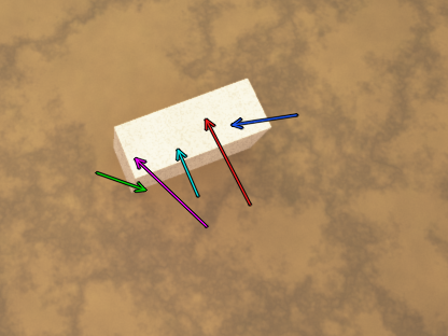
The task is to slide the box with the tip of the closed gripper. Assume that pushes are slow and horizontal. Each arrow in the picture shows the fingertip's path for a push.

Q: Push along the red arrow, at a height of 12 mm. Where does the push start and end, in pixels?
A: From (250, 204) to (206, 119)

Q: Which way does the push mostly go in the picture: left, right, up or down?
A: up

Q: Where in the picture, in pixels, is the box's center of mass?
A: (186, 138)

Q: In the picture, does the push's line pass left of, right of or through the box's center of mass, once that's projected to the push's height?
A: Right of it

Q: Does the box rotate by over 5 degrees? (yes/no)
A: yes
